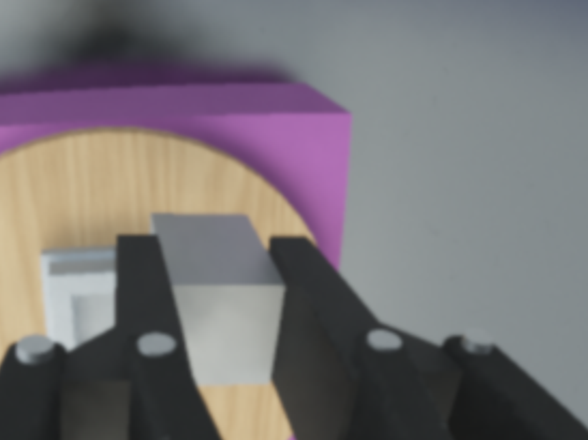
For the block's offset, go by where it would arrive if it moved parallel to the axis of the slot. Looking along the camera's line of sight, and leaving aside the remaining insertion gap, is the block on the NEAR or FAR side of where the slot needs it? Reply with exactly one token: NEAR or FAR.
NEAR
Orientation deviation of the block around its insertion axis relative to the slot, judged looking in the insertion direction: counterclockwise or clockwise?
clockwise
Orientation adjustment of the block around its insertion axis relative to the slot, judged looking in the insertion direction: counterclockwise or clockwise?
counterclockwise
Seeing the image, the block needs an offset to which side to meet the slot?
The left
